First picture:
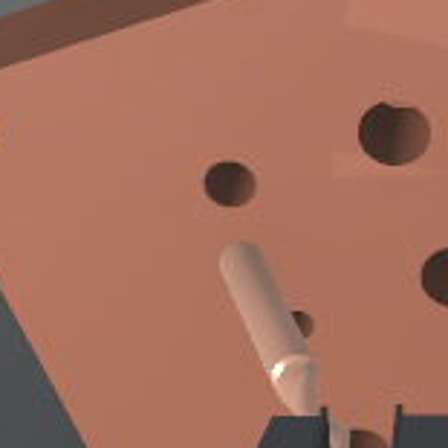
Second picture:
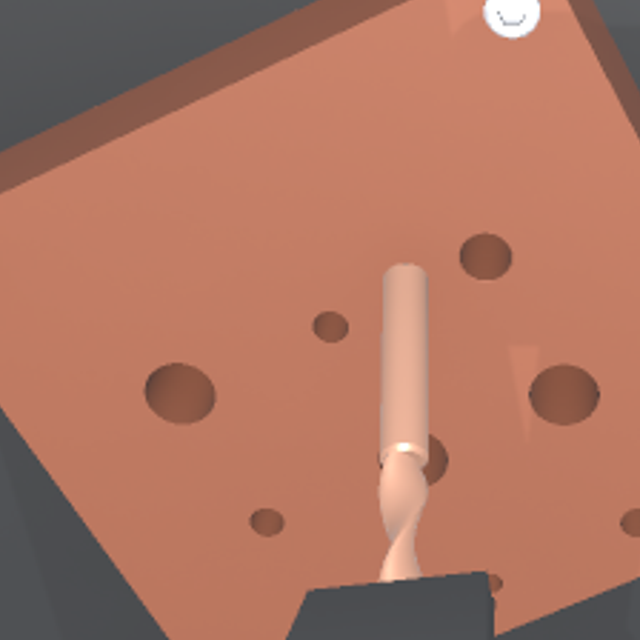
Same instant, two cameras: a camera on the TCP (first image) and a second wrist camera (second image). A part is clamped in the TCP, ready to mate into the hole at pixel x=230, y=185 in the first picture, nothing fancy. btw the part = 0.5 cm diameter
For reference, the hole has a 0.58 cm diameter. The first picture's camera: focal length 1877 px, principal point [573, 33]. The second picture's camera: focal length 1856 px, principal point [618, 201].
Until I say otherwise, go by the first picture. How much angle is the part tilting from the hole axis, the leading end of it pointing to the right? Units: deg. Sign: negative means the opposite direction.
-19.9
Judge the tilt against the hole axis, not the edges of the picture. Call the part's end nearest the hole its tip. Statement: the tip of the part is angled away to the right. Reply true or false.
false
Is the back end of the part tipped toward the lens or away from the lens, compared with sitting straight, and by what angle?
Toward the lens, 7.5°
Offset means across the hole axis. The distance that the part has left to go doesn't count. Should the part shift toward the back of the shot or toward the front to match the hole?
Toward the front
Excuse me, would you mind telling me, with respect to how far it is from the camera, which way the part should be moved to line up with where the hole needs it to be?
Nearer the camera
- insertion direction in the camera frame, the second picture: [-0.02, -0.42, 0.91]
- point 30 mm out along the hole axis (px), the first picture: [184, 335]
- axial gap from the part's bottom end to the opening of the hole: 1 mm
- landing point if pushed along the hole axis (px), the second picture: [406, 271]
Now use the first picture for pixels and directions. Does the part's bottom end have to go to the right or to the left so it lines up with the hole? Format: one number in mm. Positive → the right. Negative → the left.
-3
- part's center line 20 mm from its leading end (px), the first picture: [283, 349]
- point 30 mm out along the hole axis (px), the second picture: [472, 396]
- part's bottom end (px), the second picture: [405, 275]
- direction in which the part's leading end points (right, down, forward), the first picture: [-0.38, -0.37, 0.85]
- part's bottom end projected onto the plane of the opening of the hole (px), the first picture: [241, 254]
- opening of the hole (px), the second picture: [485, 258]
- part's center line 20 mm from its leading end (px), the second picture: [404, 418]
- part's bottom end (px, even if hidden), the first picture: [239, 258]
